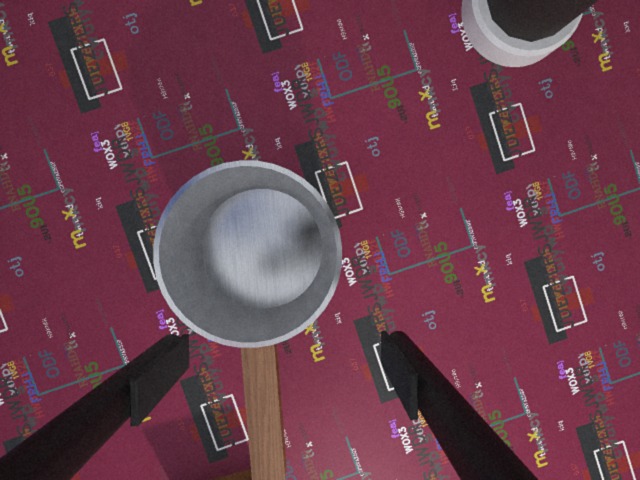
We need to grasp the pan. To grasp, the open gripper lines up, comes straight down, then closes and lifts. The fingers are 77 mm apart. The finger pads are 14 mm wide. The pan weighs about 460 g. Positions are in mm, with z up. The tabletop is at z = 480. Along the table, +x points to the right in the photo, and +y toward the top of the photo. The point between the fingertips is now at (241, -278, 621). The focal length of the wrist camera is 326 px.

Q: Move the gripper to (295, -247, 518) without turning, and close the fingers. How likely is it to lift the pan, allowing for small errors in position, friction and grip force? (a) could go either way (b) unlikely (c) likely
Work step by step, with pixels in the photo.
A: Open fingertips: (318, 253) and (424, 252)
Their height above the table: 38 mm
Way in: clear.
The fingers overlap it by 26 mm from their tips.
Width at the pads: 6 mm
Once gripped, the pads press on it head-on.
Weight: about 460 g
Center of mass: (258, 259), 56 mm horizontally from the middle of where it's gripped
The pads can hold that.
Answer: c

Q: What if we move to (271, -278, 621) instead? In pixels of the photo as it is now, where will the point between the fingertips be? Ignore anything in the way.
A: (358, 348)

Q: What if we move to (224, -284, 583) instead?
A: (259, 332)
